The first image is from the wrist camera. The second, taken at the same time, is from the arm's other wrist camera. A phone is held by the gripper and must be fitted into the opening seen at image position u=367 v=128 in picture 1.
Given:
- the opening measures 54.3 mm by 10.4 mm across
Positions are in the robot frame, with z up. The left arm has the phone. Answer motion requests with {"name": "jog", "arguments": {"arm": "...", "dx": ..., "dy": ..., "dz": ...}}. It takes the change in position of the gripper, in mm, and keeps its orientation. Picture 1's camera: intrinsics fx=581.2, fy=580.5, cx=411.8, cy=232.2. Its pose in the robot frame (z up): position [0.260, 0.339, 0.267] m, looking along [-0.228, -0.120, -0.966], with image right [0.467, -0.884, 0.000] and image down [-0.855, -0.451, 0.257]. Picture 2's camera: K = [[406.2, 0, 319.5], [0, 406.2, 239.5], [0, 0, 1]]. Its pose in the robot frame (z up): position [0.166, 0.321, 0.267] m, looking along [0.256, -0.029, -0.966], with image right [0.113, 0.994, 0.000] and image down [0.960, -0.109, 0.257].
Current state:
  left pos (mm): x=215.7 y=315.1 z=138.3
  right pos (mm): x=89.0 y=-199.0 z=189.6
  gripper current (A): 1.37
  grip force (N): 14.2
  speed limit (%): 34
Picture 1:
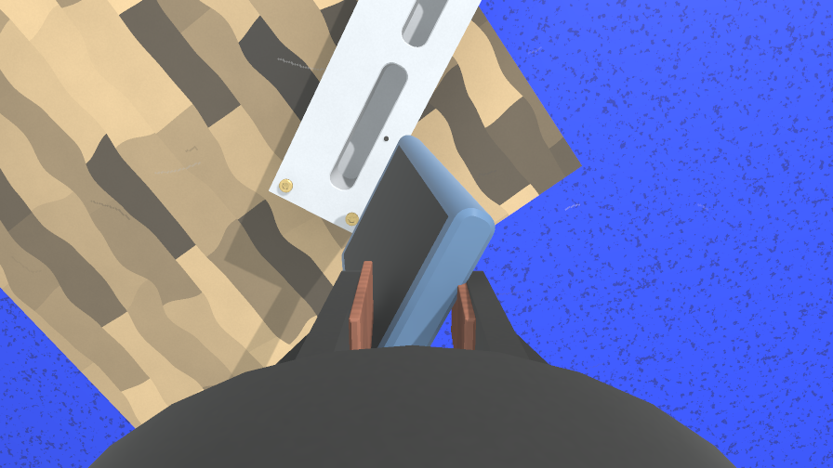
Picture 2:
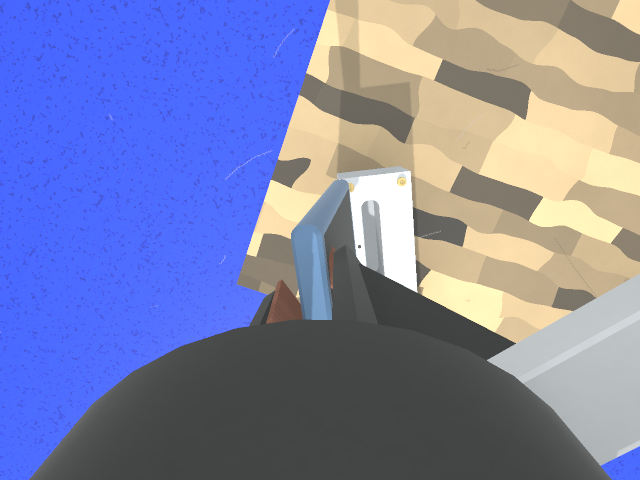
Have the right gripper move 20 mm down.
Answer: {"name": "jog", "arguments": {"arm": "right", "dx": 0.0, "dy": 0.0, "dz": -20.0}}
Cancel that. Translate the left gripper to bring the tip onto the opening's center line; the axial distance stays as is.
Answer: {"name": "jog", "arguments": {"arm": "left", "dx": 18.2, "dy": 17.0, "dz": 0.0}}
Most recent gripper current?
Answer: 1.37 A
